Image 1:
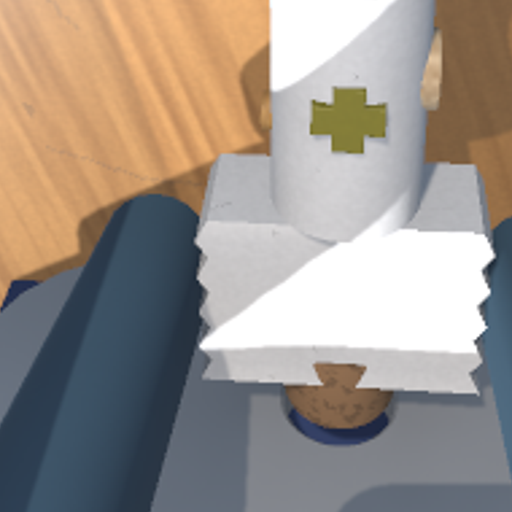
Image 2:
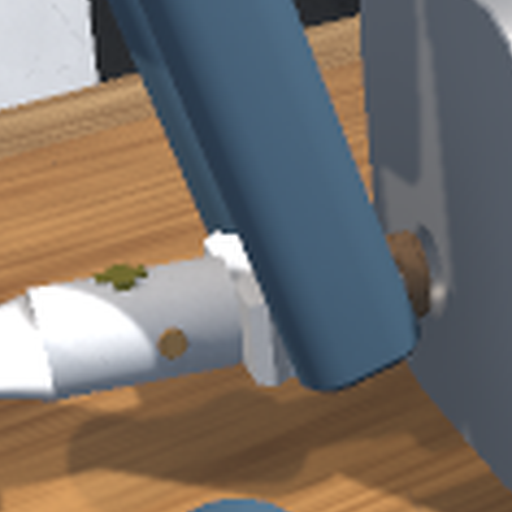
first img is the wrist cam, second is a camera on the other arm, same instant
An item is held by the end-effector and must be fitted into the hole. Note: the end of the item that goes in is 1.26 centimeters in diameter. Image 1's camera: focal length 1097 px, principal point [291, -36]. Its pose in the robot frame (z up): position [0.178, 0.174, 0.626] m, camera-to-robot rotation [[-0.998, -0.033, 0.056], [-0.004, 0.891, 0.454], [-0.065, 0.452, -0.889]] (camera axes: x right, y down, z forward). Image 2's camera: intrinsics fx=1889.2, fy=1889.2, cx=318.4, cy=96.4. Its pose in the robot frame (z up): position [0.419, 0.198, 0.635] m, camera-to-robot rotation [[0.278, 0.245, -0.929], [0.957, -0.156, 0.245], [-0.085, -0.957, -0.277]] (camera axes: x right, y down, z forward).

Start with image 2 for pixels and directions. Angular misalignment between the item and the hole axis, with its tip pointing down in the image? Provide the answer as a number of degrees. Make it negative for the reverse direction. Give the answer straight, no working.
0

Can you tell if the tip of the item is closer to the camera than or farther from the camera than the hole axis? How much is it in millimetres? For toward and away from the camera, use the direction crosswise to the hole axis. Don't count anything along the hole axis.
Closer, 0.1 mm
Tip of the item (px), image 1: [339, 385]
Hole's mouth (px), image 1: [339, 396]
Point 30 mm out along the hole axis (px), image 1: [346, 189]
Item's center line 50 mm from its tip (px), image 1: [352, 5]
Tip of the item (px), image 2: [417, 273]
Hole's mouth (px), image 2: [428, 270]
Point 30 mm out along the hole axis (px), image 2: [226, 309]
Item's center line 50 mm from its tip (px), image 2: [72, 339]
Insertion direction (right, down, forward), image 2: [0.96, -0.16, 0.25]
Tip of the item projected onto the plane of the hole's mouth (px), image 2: [428, 271]
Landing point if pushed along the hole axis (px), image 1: [338, 396]

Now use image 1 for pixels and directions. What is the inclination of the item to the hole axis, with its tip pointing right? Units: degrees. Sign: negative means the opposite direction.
0
